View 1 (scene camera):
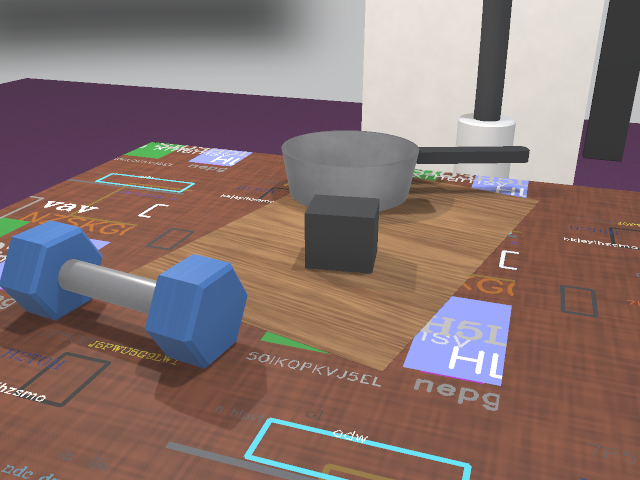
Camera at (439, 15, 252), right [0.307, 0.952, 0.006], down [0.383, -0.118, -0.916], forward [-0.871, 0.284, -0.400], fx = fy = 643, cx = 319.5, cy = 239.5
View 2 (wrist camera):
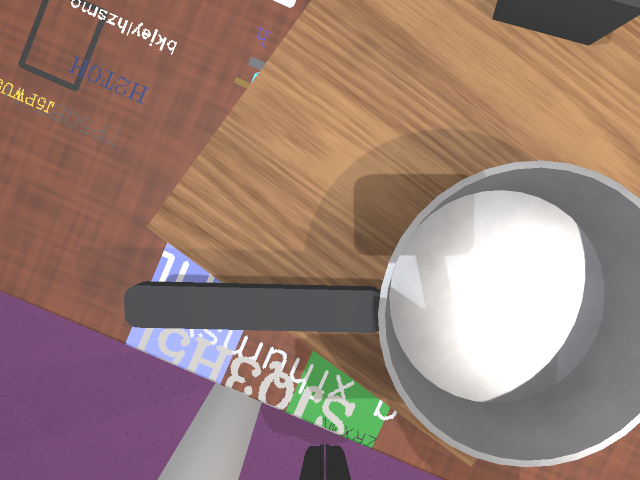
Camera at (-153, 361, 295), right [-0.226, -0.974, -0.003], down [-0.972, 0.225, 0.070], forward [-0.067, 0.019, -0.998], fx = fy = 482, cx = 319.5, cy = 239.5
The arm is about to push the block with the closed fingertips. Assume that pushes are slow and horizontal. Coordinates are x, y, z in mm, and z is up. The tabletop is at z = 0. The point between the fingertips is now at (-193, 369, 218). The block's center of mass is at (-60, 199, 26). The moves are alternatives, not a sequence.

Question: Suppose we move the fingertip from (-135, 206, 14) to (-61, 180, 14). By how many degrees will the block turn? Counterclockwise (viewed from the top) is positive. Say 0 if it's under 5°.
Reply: 36

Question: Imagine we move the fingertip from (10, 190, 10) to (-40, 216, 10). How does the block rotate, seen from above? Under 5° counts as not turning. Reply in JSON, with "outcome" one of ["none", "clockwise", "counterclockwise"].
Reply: {"outcome": "counterclockwise"}

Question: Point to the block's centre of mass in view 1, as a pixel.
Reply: (342, 232)

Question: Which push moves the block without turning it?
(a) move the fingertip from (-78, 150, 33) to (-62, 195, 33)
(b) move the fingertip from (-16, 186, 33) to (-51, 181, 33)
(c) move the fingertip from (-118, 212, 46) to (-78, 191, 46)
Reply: (a)
